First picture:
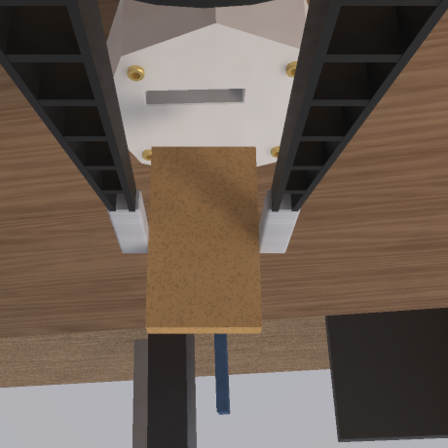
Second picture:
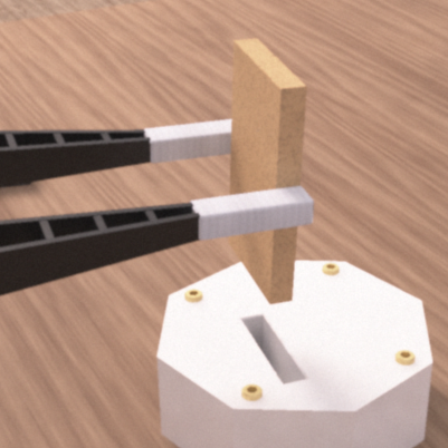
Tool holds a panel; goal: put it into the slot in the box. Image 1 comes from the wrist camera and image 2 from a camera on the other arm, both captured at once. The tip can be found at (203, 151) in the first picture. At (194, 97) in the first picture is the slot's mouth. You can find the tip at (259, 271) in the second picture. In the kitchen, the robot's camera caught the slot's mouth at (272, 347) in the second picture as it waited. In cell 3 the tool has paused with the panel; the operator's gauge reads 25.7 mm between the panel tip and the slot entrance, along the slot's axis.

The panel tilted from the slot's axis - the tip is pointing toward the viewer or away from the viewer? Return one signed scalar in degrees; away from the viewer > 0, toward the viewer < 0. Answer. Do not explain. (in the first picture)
-2

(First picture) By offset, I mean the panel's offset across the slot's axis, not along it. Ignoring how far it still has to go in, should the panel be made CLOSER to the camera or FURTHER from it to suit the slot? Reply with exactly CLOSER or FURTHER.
FURTHER

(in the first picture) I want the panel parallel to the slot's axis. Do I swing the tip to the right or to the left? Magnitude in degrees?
1° left

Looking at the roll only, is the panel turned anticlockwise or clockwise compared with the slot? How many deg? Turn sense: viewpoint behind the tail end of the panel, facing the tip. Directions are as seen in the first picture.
0°

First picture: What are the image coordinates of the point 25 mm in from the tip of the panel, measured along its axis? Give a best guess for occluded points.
(203, 217)

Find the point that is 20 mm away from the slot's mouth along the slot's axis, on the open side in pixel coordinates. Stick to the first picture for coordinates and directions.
(195, 143)

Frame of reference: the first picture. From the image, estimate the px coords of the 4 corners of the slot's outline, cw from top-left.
(144, 91), (243, 89), (242, 103), (146, 105)

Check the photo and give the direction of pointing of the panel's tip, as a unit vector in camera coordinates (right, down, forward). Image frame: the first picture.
[0.00, -0.94, 0.33]

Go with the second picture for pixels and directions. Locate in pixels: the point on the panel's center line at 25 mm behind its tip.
(262, 194)

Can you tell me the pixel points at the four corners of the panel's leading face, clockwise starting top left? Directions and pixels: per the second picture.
(228, 243), (249, 240), (292, 301), (269, 305)

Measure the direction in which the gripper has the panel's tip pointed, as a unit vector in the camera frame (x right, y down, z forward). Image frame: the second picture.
[-0.05, 0.84, 0.54]

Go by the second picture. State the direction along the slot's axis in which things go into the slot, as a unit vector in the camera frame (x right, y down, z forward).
[-0.01, 0.85, 0.53]

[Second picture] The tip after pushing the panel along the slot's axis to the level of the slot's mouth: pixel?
(258, 344)

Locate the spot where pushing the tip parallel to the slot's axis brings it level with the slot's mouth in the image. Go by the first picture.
(201, 90)
